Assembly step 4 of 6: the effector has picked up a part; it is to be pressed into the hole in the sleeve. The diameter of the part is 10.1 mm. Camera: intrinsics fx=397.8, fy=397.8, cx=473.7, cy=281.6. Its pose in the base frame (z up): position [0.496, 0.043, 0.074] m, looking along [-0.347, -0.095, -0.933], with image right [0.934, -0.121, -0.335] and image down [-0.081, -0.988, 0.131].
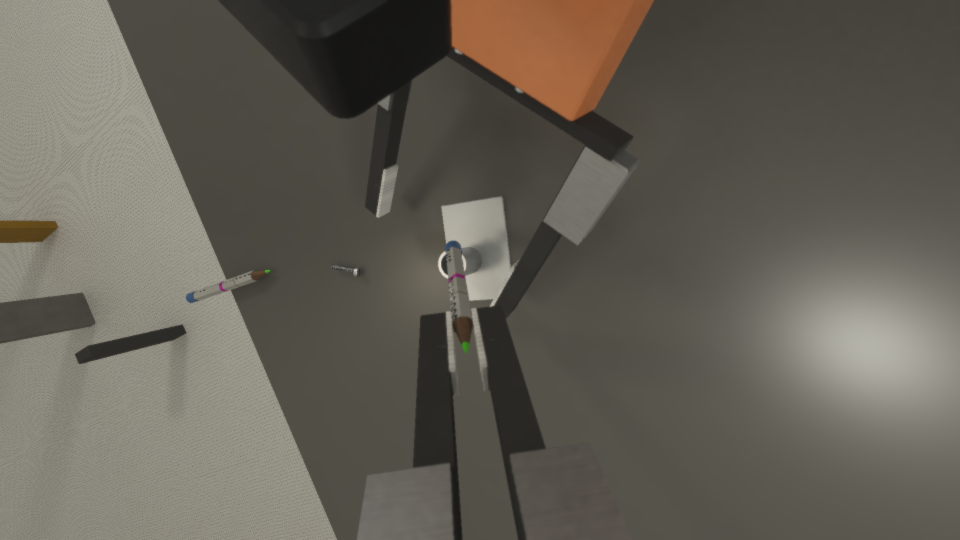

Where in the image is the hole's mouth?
(452, 264)

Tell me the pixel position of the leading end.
(453, 247)

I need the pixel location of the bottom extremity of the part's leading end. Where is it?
(454, 253)

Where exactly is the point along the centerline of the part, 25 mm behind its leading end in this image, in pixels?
(455, 263)

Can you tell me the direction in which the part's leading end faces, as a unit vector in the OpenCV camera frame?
[-0.09, -0.45, 0.89]

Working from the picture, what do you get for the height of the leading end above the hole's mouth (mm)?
6.5

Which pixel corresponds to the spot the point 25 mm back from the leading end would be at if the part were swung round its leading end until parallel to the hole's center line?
(436, 249)

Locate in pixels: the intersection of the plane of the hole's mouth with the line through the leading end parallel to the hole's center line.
(457, 246)

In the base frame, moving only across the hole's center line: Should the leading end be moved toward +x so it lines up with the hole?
No

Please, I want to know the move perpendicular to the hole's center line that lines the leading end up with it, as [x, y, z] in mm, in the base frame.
[-5.0, -10.9, 0.0]

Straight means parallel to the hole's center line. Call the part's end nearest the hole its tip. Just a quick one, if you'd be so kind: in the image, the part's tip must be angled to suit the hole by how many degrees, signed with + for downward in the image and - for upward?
+23.1°

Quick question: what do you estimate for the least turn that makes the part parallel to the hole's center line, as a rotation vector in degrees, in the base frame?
[-22, -22, 0]

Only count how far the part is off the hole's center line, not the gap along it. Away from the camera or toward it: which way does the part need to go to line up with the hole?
away

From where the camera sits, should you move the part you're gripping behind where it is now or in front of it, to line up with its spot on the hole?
Behind

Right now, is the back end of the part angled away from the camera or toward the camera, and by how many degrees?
Toward the camera, 21.4 degrees

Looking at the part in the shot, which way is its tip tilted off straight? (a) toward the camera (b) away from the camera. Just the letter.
b
